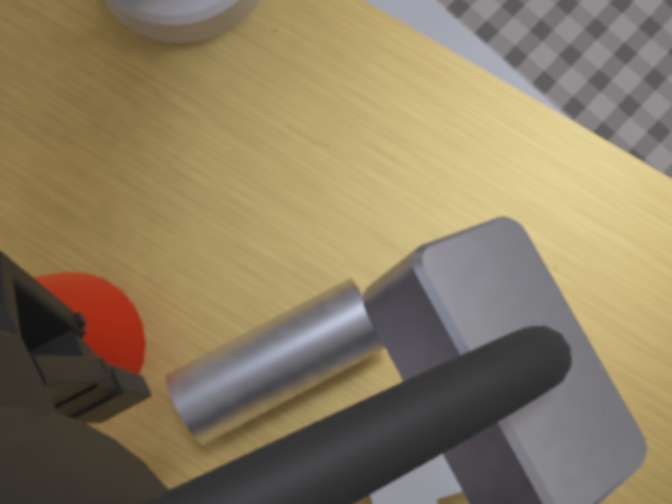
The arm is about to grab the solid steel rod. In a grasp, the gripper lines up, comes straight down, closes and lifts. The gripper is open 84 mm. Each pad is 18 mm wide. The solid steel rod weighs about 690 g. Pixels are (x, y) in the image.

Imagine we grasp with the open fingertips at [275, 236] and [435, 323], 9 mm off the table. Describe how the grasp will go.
A finger catches its edge, and pushes it aside.
